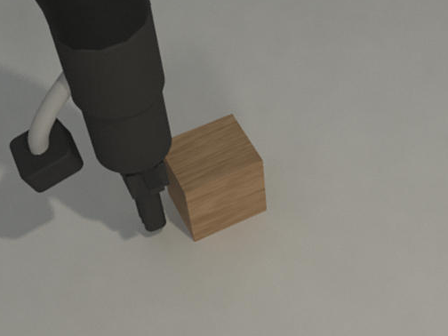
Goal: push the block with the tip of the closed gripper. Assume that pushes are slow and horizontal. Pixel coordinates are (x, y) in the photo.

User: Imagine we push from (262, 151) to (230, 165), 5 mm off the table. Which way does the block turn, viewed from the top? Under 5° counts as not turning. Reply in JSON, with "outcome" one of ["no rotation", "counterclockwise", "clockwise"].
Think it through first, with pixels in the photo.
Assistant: In the photo, it goes mostly left.
The center of mass is at (213, 177). Projected to the push's height, it's at (216, 198).
The push's line passes above the center of mass.
Pushing left, above the center of mass, turns it counterclockwise.
Answer: {"outcome": "counterclockwise"}
